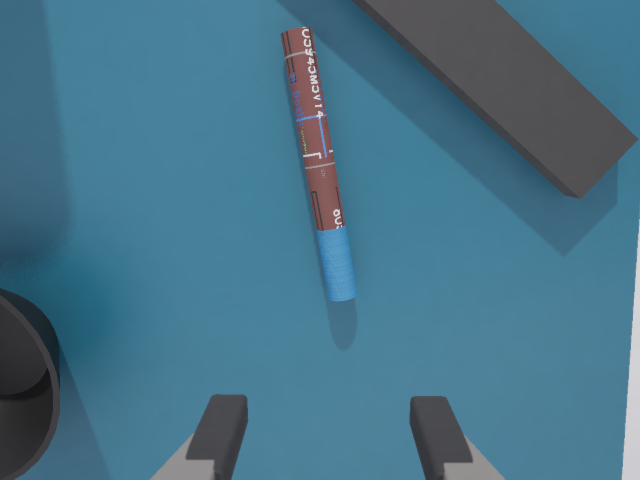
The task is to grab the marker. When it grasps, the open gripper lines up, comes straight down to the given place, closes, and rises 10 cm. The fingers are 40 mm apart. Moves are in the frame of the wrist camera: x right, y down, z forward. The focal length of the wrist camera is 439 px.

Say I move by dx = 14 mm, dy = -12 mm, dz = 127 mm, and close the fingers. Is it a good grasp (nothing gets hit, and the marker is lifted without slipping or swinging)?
No

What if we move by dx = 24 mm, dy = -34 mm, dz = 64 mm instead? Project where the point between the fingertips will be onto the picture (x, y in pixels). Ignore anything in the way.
(385, 259)

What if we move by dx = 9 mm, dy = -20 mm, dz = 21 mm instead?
(359, 314)

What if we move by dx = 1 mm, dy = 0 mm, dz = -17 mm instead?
(333, 441)

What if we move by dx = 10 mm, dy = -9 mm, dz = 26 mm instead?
(360, 347)
